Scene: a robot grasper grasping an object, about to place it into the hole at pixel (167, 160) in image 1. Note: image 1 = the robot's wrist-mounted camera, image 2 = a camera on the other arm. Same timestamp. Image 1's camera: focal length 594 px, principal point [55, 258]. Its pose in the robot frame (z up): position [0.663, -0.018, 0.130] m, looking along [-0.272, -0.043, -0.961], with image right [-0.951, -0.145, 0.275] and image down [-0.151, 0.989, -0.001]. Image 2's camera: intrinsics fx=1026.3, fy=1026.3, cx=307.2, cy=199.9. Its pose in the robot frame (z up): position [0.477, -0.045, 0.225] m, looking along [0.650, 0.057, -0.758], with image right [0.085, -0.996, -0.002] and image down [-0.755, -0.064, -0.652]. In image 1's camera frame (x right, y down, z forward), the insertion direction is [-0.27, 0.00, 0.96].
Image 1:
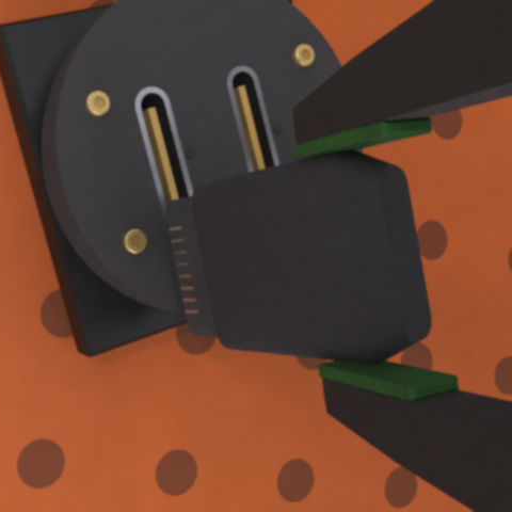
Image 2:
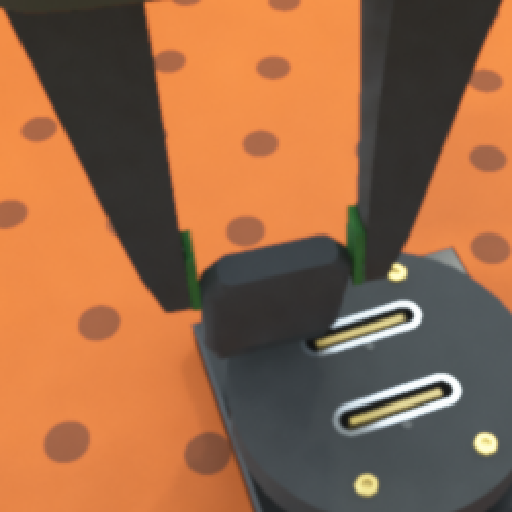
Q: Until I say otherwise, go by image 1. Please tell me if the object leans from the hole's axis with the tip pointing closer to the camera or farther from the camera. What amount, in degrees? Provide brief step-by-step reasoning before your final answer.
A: Tip at [185, 268]
30 mm back along its center line: [316, 259]
If it were straight, that would be at [282, 270]
The difference has a component of 38.7 px farther from the camera
At about 5.61 px/mm, that's 38.7 / 5.61 = 6.9 mm
Its back end leans asin(6.9 / 30) = 13° that way, so its tip points closer to the camera
Final answer: 13° closer

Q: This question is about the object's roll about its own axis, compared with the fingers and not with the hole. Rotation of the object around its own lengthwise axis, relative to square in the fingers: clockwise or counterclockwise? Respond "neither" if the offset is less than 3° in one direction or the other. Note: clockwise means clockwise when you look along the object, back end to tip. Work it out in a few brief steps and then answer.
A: Across its tip, its midline runs from [172, 201] to [198, 333]
Square in the fingers, that would run from [176, 201] to [194, 334]
So it's rolled about 4° counterclockwise
Final answer: Counterclockwise

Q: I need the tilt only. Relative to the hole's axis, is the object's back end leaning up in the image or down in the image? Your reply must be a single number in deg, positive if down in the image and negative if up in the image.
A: -1

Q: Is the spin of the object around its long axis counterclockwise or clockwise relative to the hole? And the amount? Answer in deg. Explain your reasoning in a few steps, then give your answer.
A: Across its tip, its midline runs from [172, 201] to [198, 333]
Matched to the hole, that would run from [168, 202] to [202, 332]
So it's rolled about 4° clockwise
Final answer: 4° clockwise
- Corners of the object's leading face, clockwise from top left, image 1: [162, 203], [182, 199], [207, 330], [189, 337]
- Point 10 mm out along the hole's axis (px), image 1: [191, 151]
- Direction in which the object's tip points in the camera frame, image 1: [-0.48, 0.06, 0.87]
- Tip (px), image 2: [269, 338]
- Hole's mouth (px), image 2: [360, 328]
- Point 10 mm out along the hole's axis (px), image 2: [362, 304]
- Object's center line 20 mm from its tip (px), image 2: [272, 305]
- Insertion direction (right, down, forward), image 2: [0.00, 0.65, 0.76]
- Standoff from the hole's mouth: 2.5 mm
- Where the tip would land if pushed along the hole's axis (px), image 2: [269, 343]
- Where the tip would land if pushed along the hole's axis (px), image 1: [179, 267]
